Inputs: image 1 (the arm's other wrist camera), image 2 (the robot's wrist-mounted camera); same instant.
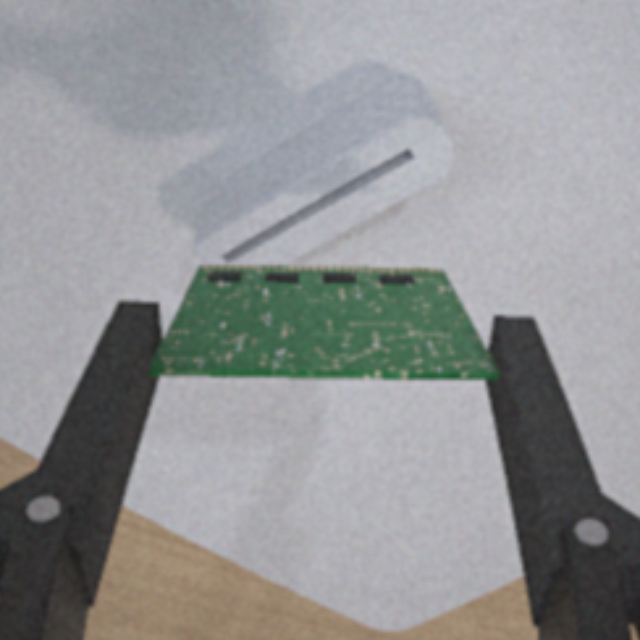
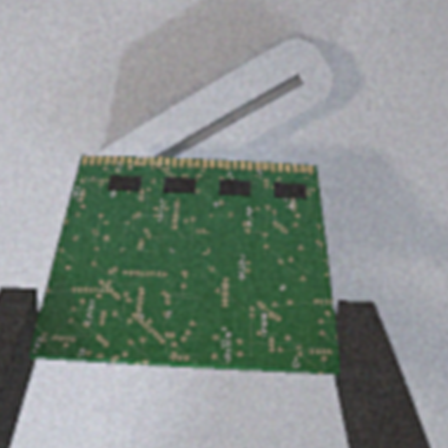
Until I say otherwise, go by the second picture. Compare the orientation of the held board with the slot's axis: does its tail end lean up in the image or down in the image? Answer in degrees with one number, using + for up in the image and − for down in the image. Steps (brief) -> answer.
Leading end at [198, 160]
50 mm back along its center line: [188, 297]
If it were straight, that would be at [176, 222]
The difference has a component of 80.9 px down in the image
At about 4.38 px/mm, that's 80.9 / 4.38 = 18.5 mm
Its tail end leans asin(18.5 / 50) = 22° that way, so its leading end points up in the image
Final answer: -22

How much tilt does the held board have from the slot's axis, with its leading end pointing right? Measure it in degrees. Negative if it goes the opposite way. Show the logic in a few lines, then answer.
Leading end at [198, 160]
50 mm back along its center line: [188, 297]
If it were straight, that would be at [176, 222]
The difference has a component of 11.0 px right
At about 4.74 px/mm, that's 11.0 / 4.74 = 2.3 mm
Its tail end leans asin(2.3 / 50) = 3° that way, so its leading end points left
Final answer: -3

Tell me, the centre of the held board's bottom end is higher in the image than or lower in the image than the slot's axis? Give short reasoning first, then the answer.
Leading end at [198, 160], slot at [208, 131]
Gap along the axis ≈ 30.8 mm
Pushed straight in, it lands at [207, 135]
Its miss has a component of 4.3 px down in the image
Scale that way ≈ 3.14 px/mm
Offset = 4.3 / 3.14 = 1.4 mm
Final answer: lower

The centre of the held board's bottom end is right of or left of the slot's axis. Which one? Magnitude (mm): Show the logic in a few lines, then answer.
Leading end at [198, 160], slot at [208, 131]
Gap along the axis ≈ 30.8 mm
Pushed straight in, it lands at [207, 135]
Its miss has a component of 0.9 px left
Scale that way ≈ 3.25 px/mm
Offset = 0.9 / 3.25 = 0.3 mm
Final answer: left, 0.3 mm

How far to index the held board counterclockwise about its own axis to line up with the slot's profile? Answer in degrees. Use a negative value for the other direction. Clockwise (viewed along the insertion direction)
34

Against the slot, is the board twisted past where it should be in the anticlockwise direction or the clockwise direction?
clockwise
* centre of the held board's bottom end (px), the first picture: [321, 268]
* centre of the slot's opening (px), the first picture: [314, 208]
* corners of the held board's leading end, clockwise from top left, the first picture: [203, 264], [438, 268], [438, 274], [204, 270]
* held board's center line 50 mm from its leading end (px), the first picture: [323, 337]
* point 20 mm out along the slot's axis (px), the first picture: [318, 248]
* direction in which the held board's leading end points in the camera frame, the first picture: [0.01, -0.37, 0.93]
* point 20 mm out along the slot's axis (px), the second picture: [203, 146]
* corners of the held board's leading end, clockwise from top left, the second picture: [85, 154], [312, 164], [312, 168], [85, 159]
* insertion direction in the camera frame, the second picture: [0.13, -0.47, 0.87]
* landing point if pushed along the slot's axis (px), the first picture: [315, 204]

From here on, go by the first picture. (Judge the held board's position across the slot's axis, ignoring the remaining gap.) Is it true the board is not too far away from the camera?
Yes

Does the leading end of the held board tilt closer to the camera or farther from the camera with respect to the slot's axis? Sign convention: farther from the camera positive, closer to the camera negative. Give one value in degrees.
22

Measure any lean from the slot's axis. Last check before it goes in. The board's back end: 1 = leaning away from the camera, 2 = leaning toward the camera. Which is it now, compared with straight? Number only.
2
